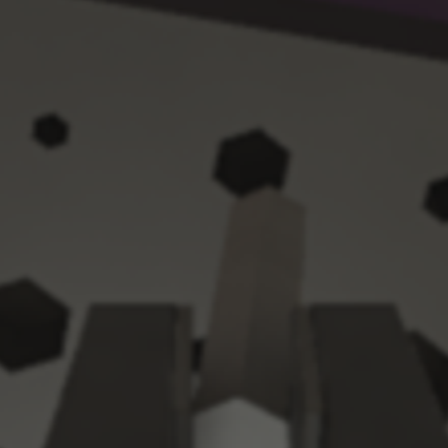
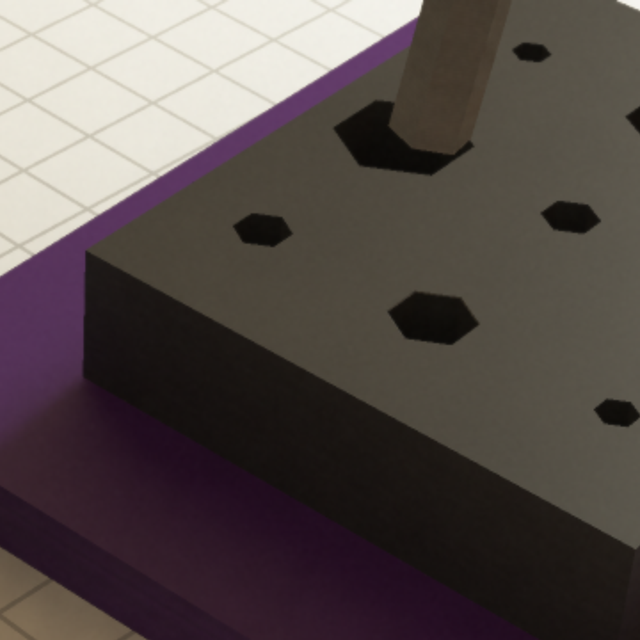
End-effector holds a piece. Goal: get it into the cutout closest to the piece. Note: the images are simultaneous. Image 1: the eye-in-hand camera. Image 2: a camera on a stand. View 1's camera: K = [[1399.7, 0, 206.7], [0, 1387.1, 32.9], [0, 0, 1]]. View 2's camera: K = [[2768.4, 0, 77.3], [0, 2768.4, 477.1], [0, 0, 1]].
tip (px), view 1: (268, 223)
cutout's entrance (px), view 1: (251, 165)
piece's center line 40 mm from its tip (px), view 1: (240, 428)
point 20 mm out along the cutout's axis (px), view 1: (255, 221)
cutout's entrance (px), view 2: (432, 317)
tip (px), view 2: (429, 132)
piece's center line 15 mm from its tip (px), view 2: (458, 32)
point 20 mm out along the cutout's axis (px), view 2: (447, 198)
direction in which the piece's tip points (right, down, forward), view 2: [-0.16, 0.77, 0.62]
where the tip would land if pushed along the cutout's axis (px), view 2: (406, 337)
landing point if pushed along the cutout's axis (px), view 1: (259, 128)

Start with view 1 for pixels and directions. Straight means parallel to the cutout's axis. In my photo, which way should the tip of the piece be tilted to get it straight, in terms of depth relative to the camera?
Away from the camera

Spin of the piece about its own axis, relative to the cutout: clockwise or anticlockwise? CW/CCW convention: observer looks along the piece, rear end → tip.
anticlockwise

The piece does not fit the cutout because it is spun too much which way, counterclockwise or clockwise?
counterclockwise

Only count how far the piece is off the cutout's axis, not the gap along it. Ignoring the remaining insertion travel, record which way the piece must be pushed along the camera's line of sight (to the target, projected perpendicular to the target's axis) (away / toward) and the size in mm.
Away, 6.0 mm

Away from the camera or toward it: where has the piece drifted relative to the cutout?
Toward it
